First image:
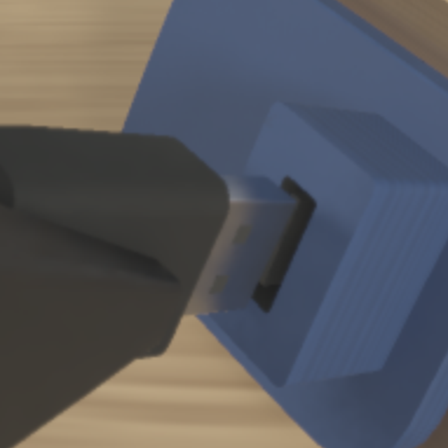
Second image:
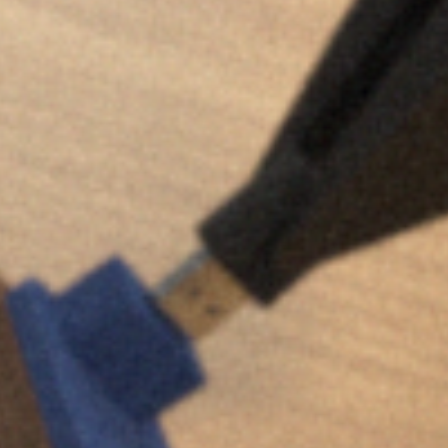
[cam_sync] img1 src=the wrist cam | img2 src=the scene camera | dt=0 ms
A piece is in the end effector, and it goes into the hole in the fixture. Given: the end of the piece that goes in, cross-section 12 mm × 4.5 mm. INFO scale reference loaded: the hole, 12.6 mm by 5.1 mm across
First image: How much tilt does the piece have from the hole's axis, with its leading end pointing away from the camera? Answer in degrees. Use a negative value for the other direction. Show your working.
Leading end at (256, 243)
10 mm back along its center line: (180, 246)
If it were straight, that would be at (171, 245)
The difference has a component of 8.3 px closer to the camera
At about 7.05 px/mm, that's 8.3 / 7.05 = 1.2 mm
Its back end leans asin(1.2 / 10) = 7° that way, so its leading end points farther from the camera
Answer: 7

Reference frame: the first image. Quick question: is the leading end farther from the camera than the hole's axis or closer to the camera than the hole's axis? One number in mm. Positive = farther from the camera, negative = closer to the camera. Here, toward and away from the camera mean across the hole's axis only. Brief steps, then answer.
The first image: leading end at (256, 243), hole at (276, 245)
The second image: leading end at (173, 317), hole at (162, 317)
Let g be the gap along the axis, d the offset away from the first image's camera, and s the offset downward in the first image
s ≈ -0.2 mm
In the first image it looks 1.9 mm out along the axis: 0.73 g + 0.69 d = 1.9
In the second image it looks 1.5 mm out along the axis: 0.98 g - 0.06 d + 0.17 s = 1.5
Solving: g = 1.6 mm, d = 1.0 mm
Answer: 1.0

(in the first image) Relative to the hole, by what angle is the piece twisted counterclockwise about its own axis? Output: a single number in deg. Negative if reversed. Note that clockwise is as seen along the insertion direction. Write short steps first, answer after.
Across its leading end, its midline runs from (231, 296) to (282, 188)
Matched to the hole, that would run from (231, 296) to (282, 188)
So it's rolled about 0°
Answer: 0

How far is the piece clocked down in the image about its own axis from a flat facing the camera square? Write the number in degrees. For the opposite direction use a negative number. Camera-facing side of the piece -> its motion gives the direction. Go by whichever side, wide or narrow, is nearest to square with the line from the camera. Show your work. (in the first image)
Across its leading end, its midline runs from (231, 296) to (282, 188)
Square to the camera, that would run from (259, 308) to (253, 178)
So it's rolled about 35° down in the image
Answer: 35
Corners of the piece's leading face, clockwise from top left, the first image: (267, 175), (299, 201), (246, 310), (216, 282)
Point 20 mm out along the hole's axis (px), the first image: (98, 249)
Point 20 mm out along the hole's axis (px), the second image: (261, 250)
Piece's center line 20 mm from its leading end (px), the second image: (265, 238)
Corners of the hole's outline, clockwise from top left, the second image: (138, 286), (180, 332), (186, 349), (145, 303)
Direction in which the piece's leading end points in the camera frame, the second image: [-0.75, 0.63, 0.20]
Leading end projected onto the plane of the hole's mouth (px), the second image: (165, 322)
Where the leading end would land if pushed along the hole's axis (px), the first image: (268, 243)

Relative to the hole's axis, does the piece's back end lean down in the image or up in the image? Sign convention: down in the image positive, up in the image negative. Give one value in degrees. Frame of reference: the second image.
-6

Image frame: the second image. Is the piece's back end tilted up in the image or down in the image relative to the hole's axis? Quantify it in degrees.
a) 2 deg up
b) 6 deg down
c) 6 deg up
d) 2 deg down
c
